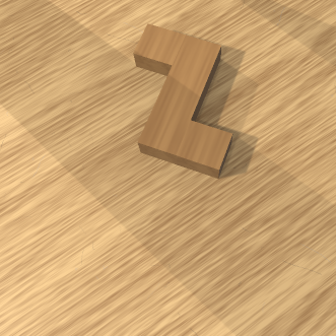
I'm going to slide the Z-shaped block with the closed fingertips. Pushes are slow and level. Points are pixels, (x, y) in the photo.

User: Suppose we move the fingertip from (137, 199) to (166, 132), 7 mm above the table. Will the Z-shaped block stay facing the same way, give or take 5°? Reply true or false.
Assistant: true
